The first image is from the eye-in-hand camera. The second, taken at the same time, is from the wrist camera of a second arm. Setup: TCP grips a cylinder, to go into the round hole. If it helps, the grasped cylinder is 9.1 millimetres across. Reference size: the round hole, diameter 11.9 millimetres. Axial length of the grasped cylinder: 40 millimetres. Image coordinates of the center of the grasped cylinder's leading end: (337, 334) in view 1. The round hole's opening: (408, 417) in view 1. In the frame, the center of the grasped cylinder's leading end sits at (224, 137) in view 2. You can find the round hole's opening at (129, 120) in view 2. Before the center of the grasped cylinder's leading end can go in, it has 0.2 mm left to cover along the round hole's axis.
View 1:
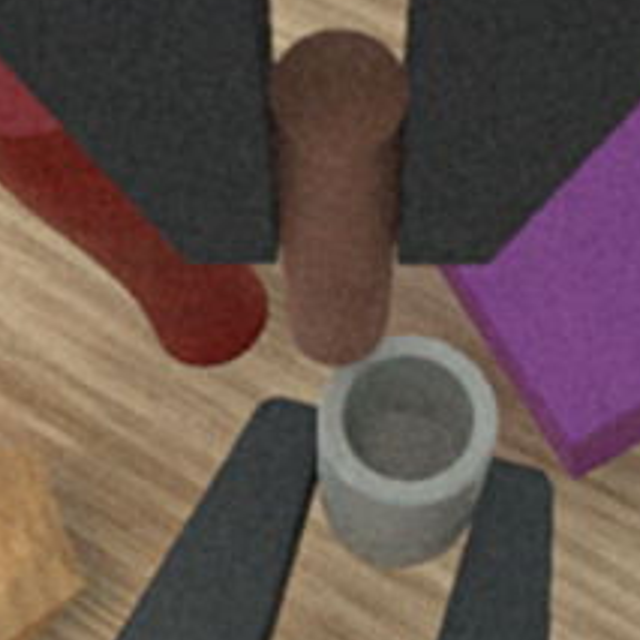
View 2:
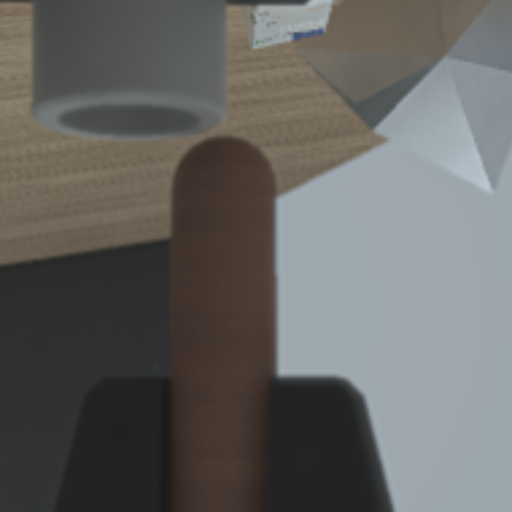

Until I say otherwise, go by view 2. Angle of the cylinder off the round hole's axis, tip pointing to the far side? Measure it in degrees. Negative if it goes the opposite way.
0
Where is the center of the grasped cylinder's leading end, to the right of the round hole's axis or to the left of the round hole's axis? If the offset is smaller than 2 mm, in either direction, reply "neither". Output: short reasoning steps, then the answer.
Tip at (224, 137), round hole at (129, 120)
Gap along the axis ≈ 0.2 mm
Pushed straight in, it lands at (224, 136)
Its miss has a component of 94.9 px right
Scale that way ≈ 11.78 px/mm
Offset = 94.9 / 11.78 = 8.1 mm
=> Right
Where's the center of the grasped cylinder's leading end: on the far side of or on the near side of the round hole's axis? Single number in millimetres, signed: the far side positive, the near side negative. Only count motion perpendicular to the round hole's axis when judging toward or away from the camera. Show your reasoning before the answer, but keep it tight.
View 2: tip at (224, 137), round hole at (129, 120)
View 1: tip at (337, 334), round hole at (408, 417)
Let g be the gap along the axis, d the offset away from view 2's camera, and s the offset to the right in view 2
s ≈ 8.1 mm
In view 2 it looks 1.4 mm out along the axis: 0.97 g + 0.22 d - 0.01 s = 1.4
In view 1 it looks 6.5 mm out along the axis: 0.34 g + 0.93 d + 0.11 s = 6.5
Solving: g = 0.2 mm, d = 6.0 mm
=> +6.0
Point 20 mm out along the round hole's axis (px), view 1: (420, 328)
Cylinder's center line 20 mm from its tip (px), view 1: (337, 232)
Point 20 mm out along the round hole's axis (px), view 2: (127, 361)
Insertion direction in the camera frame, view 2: [0.00, -1.00, 0.09]
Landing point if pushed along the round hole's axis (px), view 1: (337, 335)
